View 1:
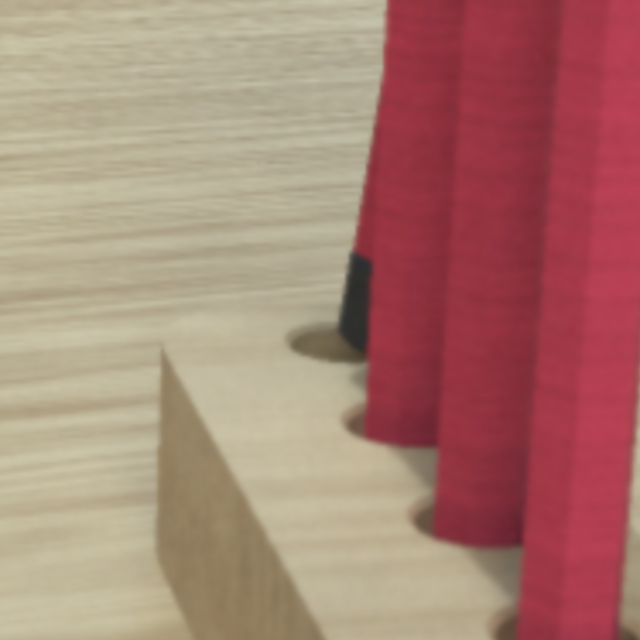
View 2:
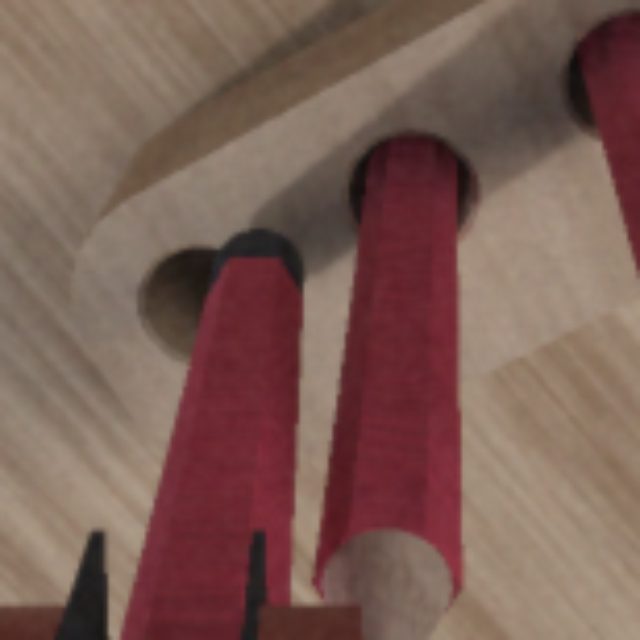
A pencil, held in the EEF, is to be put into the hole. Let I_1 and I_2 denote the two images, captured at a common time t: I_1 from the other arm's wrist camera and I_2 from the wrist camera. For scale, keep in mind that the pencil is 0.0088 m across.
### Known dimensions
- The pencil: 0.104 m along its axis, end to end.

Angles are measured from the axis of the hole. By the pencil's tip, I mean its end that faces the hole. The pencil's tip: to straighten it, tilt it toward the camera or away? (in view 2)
Toward, by 8.2°.
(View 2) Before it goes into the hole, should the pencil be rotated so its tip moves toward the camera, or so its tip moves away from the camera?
It should be rotated so its tip moves toward the camera.
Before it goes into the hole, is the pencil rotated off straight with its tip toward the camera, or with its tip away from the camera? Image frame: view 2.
It's rotated with its tip away from the camera.
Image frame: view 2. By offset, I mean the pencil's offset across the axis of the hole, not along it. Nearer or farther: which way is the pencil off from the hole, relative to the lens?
Nearer
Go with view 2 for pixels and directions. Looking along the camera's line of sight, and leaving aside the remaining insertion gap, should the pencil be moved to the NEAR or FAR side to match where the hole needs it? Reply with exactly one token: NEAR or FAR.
FAR
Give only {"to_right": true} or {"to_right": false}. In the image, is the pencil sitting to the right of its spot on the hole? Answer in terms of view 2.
{"to_right": true}
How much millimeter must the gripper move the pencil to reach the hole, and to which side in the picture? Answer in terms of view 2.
4.1 mm to the left
